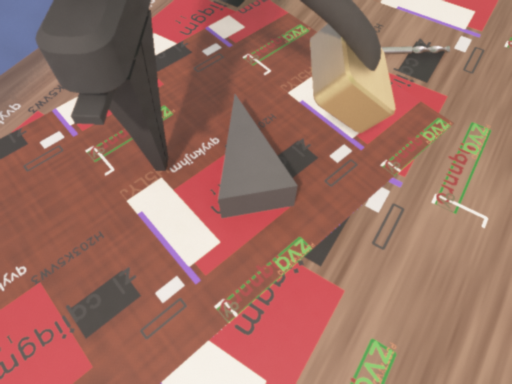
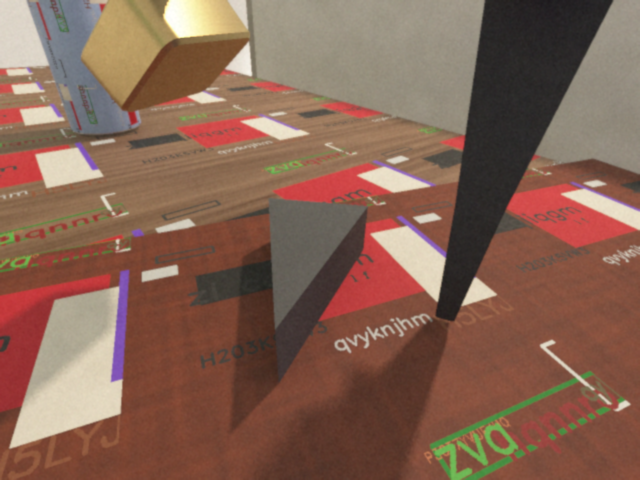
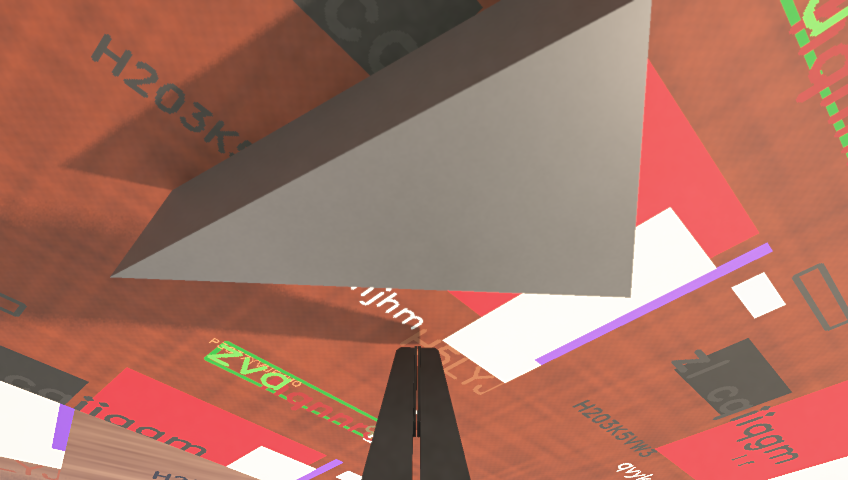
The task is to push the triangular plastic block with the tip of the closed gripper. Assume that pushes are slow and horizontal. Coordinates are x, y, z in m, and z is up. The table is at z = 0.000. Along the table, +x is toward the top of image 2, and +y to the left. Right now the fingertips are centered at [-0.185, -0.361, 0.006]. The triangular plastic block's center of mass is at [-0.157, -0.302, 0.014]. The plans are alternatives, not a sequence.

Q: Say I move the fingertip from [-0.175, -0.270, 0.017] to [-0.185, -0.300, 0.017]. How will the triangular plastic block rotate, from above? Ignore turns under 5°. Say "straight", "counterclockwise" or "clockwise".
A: counterclockwise

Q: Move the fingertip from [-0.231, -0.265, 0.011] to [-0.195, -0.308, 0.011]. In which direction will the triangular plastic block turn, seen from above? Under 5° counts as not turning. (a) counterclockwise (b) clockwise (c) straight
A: a

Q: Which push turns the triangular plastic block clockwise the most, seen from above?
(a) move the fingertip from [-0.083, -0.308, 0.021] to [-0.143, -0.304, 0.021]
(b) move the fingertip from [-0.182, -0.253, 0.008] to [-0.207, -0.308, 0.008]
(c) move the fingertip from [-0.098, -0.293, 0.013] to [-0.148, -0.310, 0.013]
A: (c)

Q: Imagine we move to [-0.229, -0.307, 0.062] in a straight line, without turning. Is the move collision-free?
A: Yes.

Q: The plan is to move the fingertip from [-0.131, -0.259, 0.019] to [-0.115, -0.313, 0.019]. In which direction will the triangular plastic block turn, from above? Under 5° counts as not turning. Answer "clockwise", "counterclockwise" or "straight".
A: clockwise

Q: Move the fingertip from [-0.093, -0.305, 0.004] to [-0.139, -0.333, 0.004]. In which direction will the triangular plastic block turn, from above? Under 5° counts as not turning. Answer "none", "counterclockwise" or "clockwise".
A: clockwise
